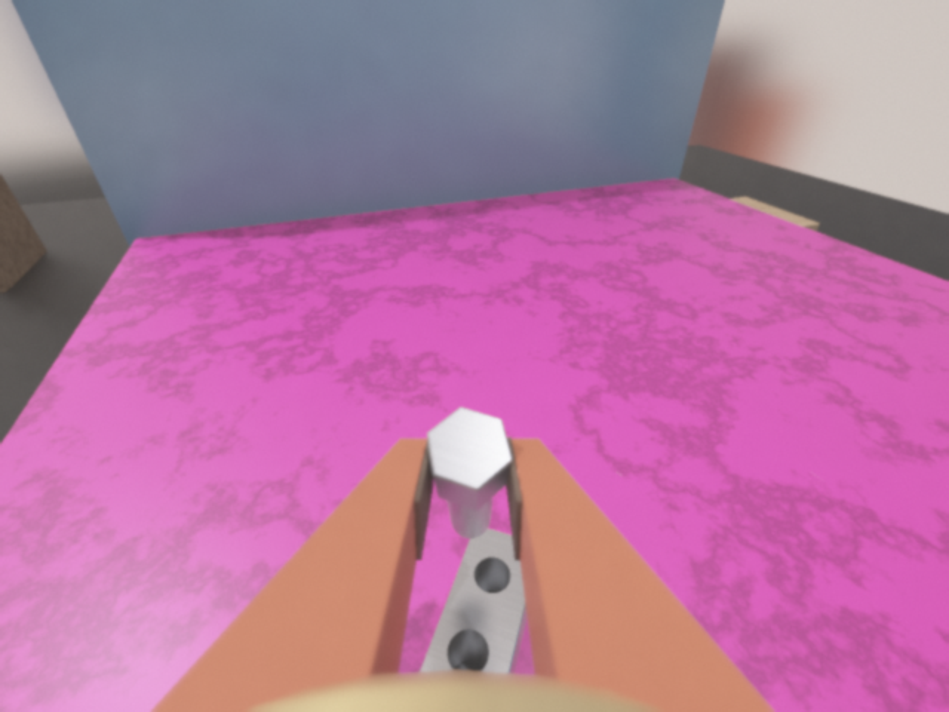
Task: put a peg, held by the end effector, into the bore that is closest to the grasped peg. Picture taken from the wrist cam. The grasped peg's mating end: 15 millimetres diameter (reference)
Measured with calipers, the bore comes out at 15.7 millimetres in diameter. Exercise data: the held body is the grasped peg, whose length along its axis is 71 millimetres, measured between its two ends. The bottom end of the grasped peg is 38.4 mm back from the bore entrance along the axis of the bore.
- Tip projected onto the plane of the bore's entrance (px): (470, 570)
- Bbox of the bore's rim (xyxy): [473, 557, 510, 593]
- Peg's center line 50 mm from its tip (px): (469, 473)
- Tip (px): (470, 517)

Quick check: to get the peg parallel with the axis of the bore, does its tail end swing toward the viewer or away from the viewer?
Away

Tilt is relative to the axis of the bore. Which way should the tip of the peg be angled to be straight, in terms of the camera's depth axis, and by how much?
Toward the camera, 20.4°
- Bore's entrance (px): (492, 574)

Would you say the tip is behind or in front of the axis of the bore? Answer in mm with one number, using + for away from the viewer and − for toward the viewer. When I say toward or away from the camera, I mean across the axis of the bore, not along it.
+1.4
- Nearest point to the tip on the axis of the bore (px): (494, 521)

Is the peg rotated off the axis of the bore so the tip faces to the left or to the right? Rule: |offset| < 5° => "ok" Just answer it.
ok
